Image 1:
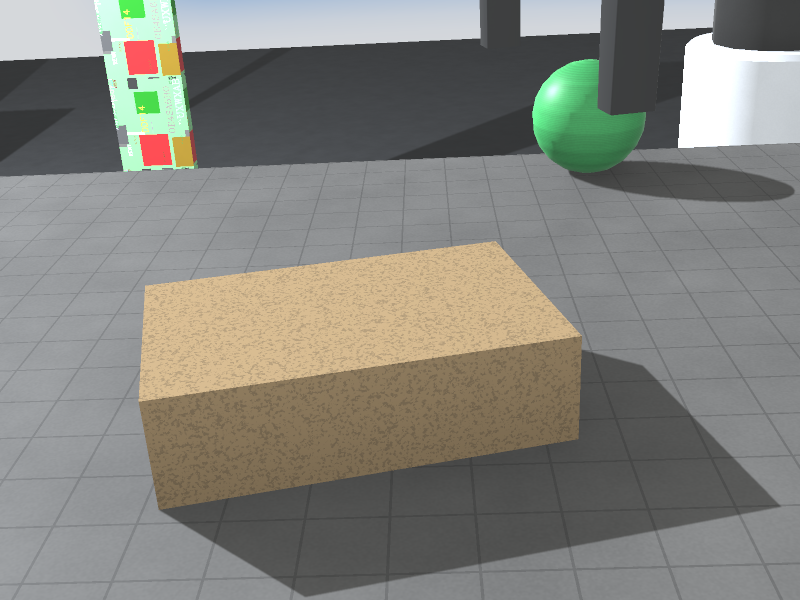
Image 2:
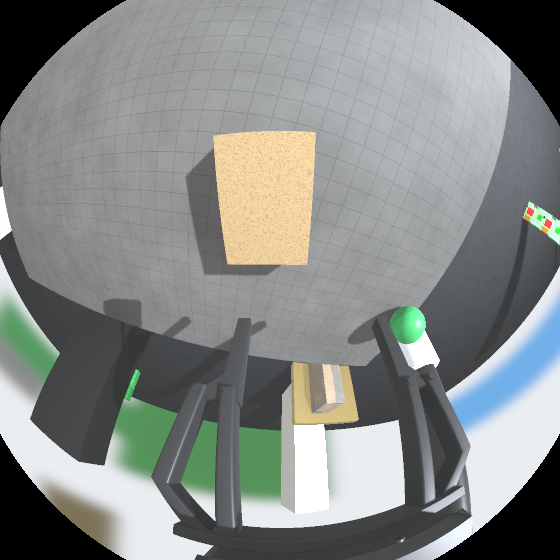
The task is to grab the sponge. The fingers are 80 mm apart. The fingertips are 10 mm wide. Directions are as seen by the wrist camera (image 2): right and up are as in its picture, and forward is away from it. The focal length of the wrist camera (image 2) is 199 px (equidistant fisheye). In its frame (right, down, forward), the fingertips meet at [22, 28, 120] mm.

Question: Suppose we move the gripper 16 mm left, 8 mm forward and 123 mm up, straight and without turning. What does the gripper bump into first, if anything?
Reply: The sponge

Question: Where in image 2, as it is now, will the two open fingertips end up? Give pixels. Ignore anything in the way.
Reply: [236, 154] and [340, 157]

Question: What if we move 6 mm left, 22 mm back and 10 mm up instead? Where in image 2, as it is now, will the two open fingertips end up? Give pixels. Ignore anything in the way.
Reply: [232, 313] and [382, 313]

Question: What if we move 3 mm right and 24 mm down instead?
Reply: [257, 359] and [374, 355]

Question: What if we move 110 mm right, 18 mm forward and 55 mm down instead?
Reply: [388, 375] and [449, 361]

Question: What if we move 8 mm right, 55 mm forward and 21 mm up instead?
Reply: [269, 286] and [356, 287]

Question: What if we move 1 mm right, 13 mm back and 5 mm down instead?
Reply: [250, 336] and [384, 334]

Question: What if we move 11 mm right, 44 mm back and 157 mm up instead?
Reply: [270, 73] and [388, 91]

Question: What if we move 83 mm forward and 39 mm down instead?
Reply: [263, 342] and [337, 342]

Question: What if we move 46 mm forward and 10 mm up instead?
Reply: [259, 300] and [350, 300]
